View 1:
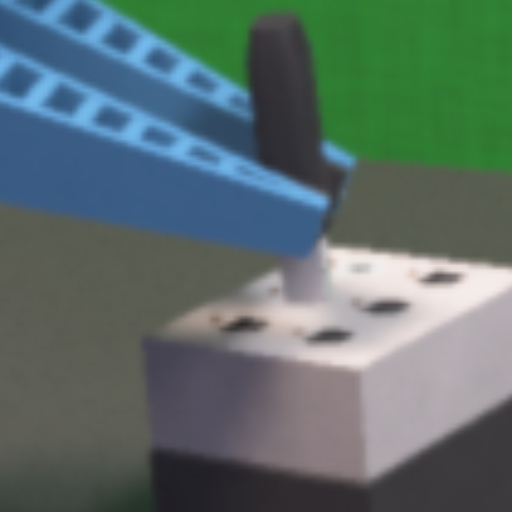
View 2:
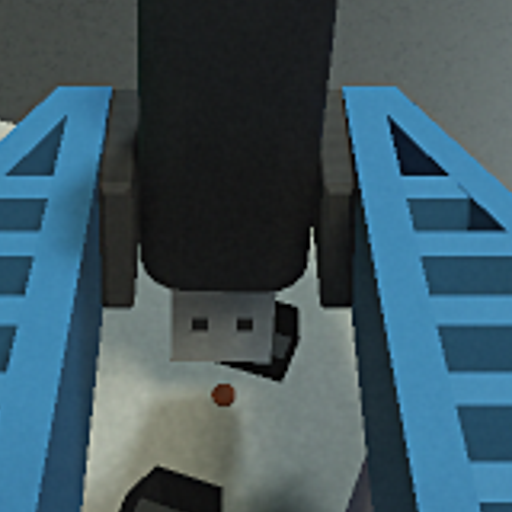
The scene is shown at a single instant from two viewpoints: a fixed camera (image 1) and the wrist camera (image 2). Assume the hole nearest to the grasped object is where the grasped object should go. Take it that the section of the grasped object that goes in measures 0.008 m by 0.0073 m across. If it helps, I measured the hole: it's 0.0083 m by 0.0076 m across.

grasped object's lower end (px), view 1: (310, 296)
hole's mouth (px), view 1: (330, 337)
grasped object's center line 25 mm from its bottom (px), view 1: (292, 161)
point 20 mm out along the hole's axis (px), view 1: (321, 227)
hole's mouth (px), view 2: (251, 332)
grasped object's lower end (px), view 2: (220, 324)
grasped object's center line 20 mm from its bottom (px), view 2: (227, 175)
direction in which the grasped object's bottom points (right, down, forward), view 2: [-0.03, 0.71, 0.71]
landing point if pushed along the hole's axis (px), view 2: (225, 369)
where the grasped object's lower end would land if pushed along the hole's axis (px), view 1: (313, 333)
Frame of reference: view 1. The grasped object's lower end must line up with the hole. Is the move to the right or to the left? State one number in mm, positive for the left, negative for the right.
-2.9
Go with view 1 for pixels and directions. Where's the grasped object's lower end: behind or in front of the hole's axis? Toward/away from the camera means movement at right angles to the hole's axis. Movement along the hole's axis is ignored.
behind
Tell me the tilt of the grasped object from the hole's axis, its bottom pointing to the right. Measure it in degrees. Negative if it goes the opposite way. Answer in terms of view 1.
+2.9
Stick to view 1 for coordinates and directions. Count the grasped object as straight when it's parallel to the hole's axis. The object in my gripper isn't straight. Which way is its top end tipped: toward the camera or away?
Toward the camera.
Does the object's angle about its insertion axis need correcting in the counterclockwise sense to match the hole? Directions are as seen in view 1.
No.
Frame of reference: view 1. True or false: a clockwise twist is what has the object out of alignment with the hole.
False
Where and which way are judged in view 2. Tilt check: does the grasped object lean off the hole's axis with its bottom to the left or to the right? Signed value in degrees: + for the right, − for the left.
-4.9
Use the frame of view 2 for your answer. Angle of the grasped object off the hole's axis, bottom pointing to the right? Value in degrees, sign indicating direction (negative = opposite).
-4.9
